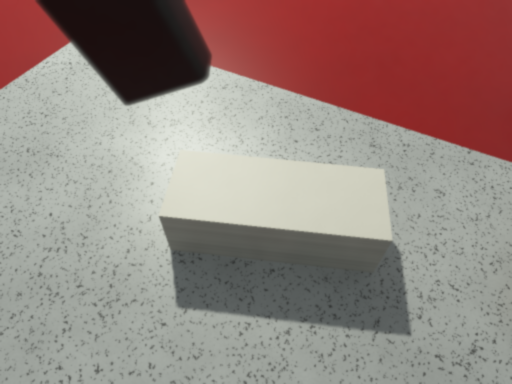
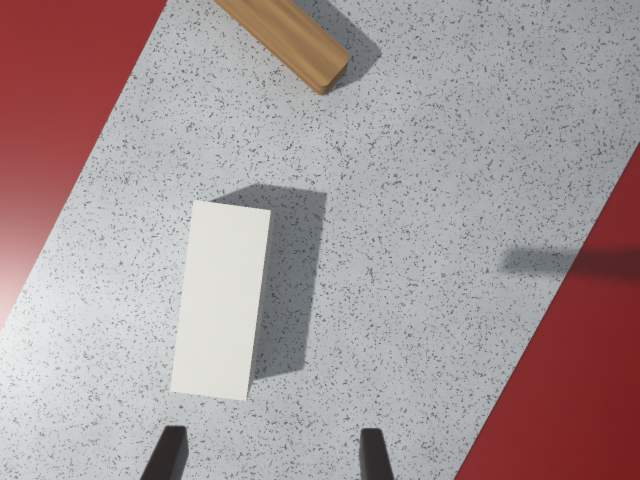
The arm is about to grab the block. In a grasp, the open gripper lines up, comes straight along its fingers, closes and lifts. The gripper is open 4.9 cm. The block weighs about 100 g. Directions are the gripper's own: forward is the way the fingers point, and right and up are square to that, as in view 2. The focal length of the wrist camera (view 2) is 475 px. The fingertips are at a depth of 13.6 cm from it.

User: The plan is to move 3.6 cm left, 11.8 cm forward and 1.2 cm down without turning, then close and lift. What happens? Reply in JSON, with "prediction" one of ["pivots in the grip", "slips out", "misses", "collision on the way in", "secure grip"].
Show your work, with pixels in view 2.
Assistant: Open fingertips: (177, 282) and (270, 284)
Their height above the table: 2.0 cm
Way in: clear.
The fingers overlap it by 1.3 cm from their tips.
Width at the pads: 3.9 cm
Once gripped, the pads press on it about 5° from head-on.
Weight: about 100 g
Center of mass: (225, 296)
The pads can hold that.
Answer: {"prediction": "secure grip"}

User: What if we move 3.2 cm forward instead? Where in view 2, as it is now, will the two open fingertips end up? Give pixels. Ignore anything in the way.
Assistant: (211, 369) and (351, 371)

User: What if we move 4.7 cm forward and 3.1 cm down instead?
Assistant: (223, 409) and (345, 410)
